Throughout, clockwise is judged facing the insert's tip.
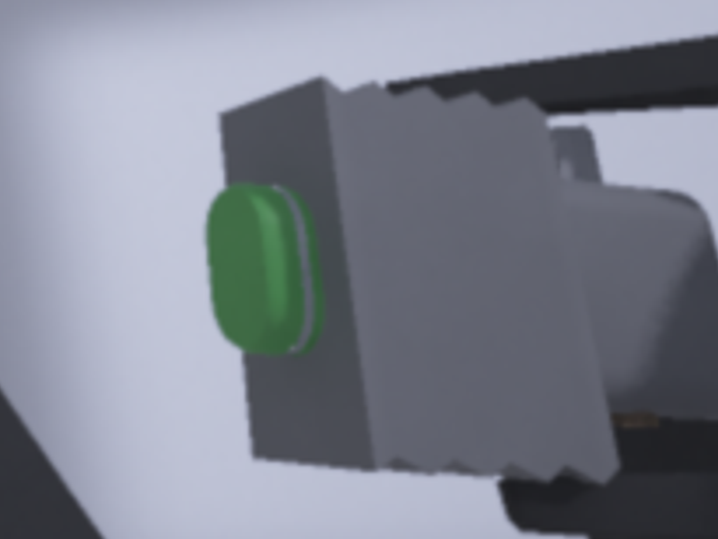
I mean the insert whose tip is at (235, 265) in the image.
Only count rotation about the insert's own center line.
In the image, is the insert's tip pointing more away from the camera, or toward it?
Toward
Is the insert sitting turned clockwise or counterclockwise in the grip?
Clockwise
